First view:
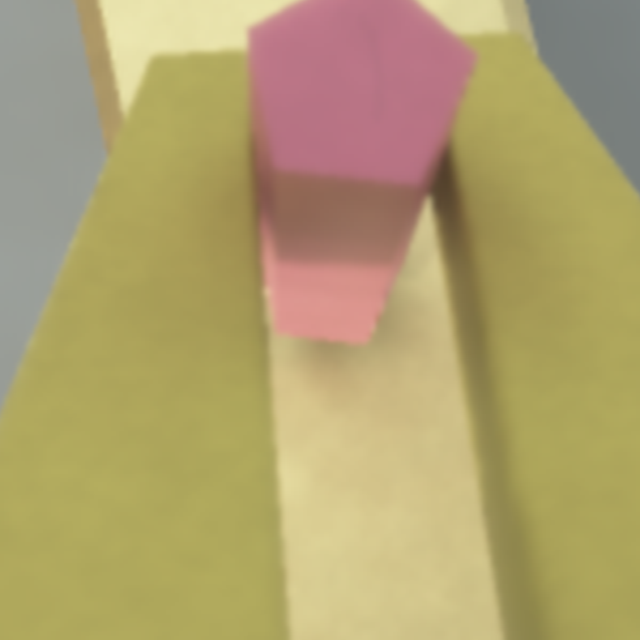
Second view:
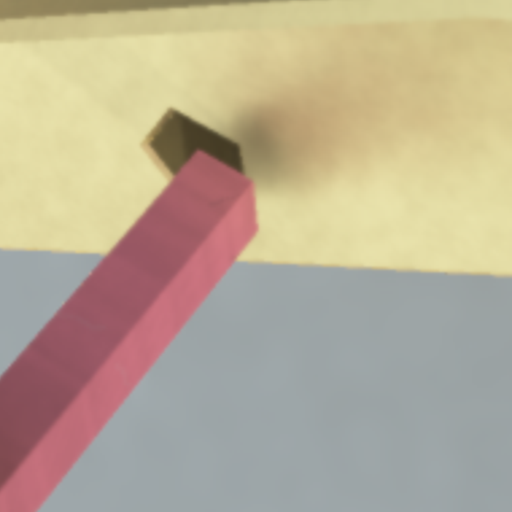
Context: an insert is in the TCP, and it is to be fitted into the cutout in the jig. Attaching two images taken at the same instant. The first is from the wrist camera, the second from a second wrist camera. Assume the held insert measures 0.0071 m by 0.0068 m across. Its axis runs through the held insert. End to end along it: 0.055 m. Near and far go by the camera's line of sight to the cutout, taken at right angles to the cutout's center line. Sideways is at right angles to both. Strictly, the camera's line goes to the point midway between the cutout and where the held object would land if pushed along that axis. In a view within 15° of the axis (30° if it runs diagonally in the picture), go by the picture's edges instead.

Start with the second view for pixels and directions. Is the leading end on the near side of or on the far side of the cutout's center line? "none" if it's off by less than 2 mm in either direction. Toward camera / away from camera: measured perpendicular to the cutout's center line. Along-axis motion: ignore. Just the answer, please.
near side
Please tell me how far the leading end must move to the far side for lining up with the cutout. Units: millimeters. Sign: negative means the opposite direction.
+2.5
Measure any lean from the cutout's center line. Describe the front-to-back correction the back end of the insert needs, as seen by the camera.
Leaning away from the camera
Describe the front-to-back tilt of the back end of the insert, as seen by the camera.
Leaning toward the camera
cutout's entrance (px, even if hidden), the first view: (324, 213)
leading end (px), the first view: (328, 277)
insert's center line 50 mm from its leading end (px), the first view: (354, 105)
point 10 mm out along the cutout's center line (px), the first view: (319, 180)
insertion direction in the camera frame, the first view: [-0.01, 0.21, 0.98]
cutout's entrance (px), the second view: (196, 162)
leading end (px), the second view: (217, 194)
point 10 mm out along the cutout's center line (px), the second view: (123, 249)
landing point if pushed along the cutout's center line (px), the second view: (238, 168)
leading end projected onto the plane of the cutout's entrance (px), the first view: (329, 285)
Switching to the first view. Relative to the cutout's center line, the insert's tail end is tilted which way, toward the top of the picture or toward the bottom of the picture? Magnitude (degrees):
down, 1°
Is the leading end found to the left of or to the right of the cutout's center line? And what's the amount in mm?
right, 0.3 mm
